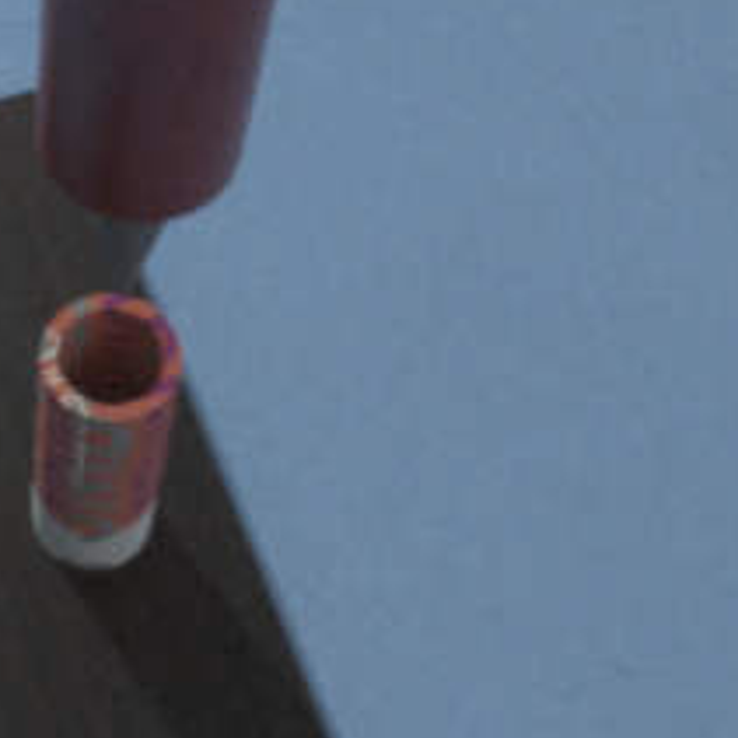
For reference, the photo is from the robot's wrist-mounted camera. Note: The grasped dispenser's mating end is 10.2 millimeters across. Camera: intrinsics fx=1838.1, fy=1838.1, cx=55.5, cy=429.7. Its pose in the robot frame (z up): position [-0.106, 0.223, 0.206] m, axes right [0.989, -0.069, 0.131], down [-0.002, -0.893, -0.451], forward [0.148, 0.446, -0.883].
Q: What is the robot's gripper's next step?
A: It's lined up and straight, so slide it straight in.
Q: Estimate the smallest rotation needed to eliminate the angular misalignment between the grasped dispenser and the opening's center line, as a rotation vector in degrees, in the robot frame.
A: [0, 0, 0]
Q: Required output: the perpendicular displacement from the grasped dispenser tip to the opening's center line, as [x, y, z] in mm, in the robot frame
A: [-0.1, 0.1, 0.0]
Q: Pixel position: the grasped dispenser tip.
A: (121, 283)
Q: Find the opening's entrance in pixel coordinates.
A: (111, 356)
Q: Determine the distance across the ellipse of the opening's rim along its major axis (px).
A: 110
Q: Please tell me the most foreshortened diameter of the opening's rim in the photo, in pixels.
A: 97
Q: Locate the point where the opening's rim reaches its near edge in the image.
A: (105, 405)
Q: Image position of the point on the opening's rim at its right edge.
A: (166, 363)
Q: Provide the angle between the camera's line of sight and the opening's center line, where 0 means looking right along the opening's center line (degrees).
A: 28
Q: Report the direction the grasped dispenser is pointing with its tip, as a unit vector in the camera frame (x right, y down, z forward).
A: [-0.03, 0.42, 0.91]
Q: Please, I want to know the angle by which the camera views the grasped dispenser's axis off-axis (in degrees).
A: 30
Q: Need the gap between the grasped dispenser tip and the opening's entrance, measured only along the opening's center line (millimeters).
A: 14.8
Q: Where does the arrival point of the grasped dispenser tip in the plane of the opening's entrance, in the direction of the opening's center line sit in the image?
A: (112, 357)
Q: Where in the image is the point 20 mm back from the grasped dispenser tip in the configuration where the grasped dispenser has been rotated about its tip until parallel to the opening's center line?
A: (137, 161)
